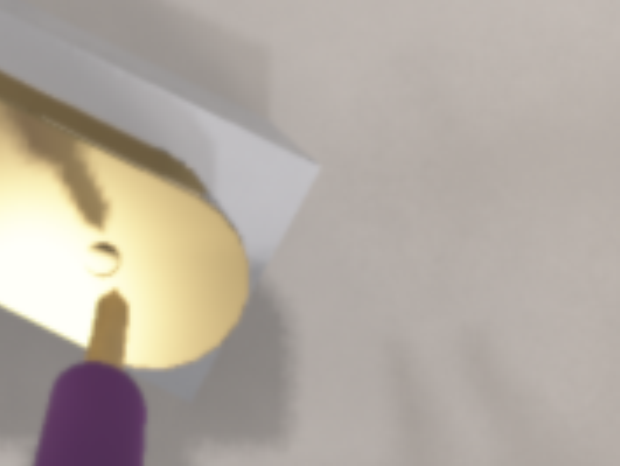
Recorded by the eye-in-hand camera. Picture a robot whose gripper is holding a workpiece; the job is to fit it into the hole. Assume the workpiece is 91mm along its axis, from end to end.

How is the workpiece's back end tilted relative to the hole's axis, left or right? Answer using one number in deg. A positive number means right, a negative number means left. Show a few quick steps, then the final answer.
Tip at (115, 289)
30 mm back along its center line: (100, 386)
If it were straight, that would be at (147, 390)
The difference has a component of 43.1 px left
At about 8.82 px/mm, that's 43.1 / 8.82 = 4.9 mm
Its back end leans asin(4.9 / 30) = 9° that way, so its tip points right
Answer: -9
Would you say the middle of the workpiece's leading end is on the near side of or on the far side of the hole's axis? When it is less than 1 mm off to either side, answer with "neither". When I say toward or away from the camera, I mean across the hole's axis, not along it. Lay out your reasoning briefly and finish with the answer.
Tip at (115, 289), hole at (102, 259)
Gap along the axis ≈ 11.2 mm
Pushed straight in, it lands at (106, 261)
Its miss has a component of 2.5 px to the far side
Scale that way ≈ 6.51 px/mm
Offset = 2.5 / 6.51 = 0.4 mm
Answer: neither
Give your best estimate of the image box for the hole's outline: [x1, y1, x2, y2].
[83, 241, 121, 277]
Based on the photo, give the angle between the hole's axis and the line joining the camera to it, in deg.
21°
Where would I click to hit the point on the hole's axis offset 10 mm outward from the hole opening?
(110, 284)
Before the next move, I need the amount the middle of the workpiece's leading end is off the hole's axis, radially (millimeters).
0.6 mm
